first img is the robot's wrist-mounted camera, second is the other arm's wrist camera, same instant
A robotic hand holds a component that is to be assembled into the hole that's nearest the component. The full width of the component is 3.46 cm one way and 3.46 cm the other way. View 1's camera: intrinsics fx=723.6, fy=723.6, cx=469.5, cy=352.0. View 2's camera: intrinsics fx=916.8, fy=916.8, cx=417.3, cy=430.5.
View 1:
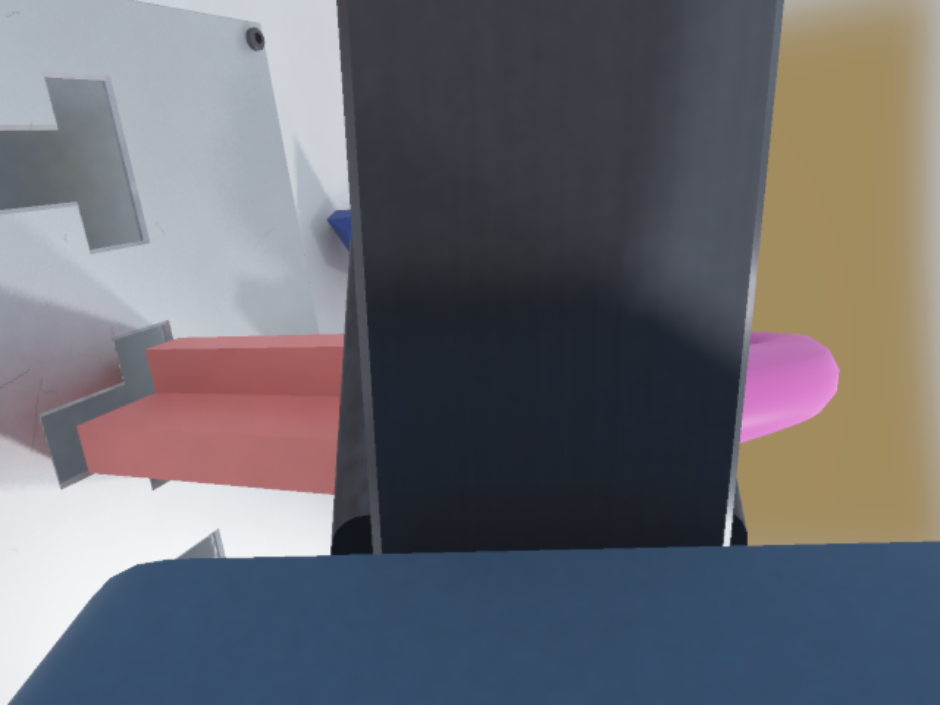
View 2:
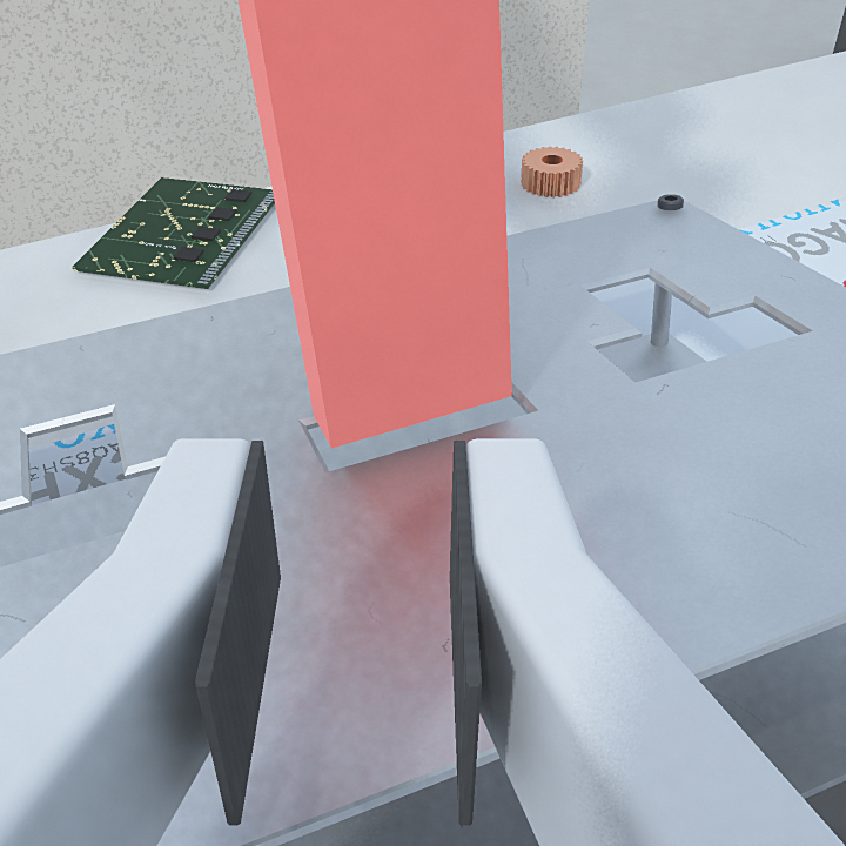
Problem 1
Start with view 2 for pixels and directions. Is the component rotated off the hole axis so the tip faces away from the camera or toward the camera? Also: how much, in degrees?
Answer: 0°
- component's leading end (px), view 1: (142, 422)
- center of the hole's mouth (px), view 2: (396, 386)
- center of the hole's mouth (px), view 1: (124, 419)
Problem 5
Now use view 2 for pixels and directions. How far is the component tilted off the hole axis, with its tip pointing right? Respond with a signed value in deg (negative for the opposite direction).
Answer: 0
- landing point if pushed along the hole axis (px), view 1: (132, 422)
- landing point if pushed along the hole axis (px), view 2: (393, 392)
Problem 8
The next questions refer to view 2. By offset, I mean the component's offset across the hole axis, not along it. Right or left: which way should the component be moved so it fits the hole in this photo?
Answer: right
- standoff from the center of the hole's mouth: 3.7 mm
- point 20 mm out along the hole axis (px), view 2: (386, 294)
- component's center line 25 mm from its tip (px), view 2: (377, 256)
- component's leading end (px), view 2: (391, 376)
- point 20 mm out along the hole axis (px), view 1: (184, 421)
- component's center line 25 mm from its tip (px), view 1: (219, 425)
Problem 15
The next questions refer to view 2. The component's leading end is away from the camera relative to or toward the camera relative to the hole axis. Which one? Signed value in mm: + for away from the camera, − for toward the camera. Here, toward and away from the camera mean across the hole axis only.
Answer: -2.2
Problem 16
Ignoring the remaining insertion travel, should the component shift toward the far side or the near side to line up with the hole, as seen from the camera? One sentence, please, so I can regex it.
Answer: It should shift toward the far side.
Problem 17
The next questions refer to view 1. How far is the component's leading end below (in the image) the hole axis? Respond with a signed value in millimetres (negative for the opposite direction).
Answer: 0.5
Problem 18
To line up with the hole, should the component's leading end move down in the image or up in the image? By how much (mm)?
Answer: up, 0.5 mm
